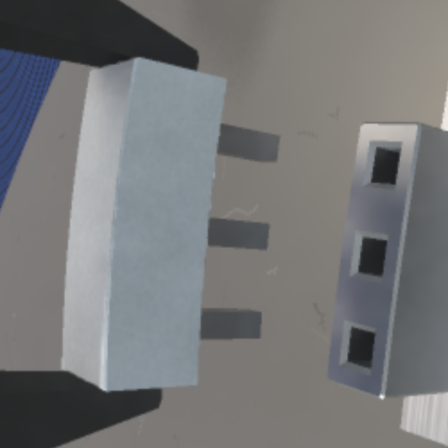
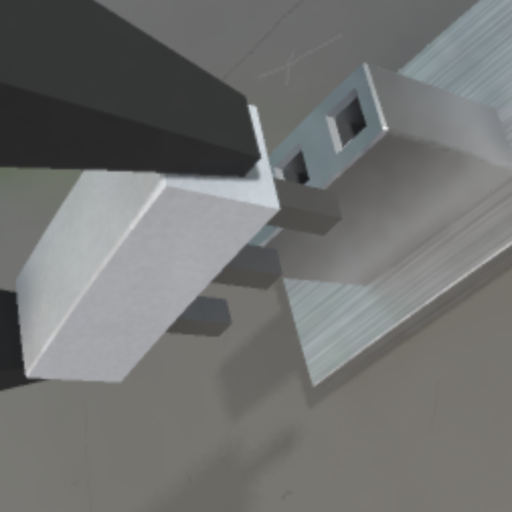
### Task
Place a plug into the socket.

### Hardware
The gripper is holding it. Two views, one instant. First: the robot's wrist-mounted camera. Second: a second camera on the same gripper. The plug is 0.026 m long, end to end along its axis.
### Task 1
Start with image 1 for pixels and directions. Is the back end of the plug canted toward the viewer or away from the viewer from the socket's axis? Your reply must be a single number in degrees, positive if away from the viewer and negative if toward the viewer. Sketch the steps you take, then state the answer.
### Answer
Leading end at [260, 236]
20 mm back along its center line: [134, 224]
If it were straight, that would be at [132, 222]
The difference has a component of 2.4 px toward the viewer
At about 3.42 px/mm, that's 2.4 / 3.42 = 0.7 mm
Its back end leans asin(0.7 / 20) = 2° that way, so its leading end points away from the viewer
So: -2
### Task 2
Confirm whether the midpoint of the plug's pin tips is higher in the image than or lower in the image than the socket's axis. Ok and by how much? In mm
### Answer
1.2 mm higher
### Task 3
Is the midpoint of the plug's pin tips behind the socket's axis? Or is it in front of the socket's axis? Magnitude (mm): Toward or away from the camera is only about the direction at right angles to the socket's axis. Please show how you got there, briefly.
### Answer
Image 1: leading end at [260, 236], socket at [368, 256]
Image 2: leading end at [271, 269], socket at [291, 173]
Let g be the gap along the axis, d the offset away from image 1's camera, and s the offset downward in image 1
s ≈ -1.2 mm
In image 1 it looks 15.3 mm out along the axis: 0.73 g + 0.69 d + 0.01 s = 15.3
In image 2 it looks 0.1 mm out along the axis: 0.81 g - 0.4 d - 0.43 s = 0.1
Solving: g = 6.9 mm, d = 14.9 mm
So: 14.9 mm behind
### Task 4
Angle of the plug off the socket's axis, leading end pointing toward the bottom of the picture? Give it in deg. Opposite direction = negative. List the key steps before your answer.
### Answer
Leading end at [260, 236]
20 mm back along its center line: [134, 224]
If it were straight, that would be at [132, 222]
The difference has a component of 2.6 px toward the bottom of the picture
At about 8.35 px/mm, that's 2.6 / 8.35 = 0.3 mm
Its back end leans asin(0.3 / 20) = 1° that way, so its leading end points toward the top of the picture
So: -1
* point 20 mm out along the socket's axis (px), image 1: [241, 243]
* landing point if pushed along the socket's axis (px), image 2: [314, 273]
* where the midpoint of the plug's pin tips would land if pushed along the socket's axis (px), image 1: [298, 240]
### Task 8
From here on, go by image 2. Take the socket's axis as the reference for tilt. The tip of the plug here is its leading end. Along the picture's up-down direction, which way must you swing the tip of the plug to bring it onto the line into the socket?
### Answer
Upward
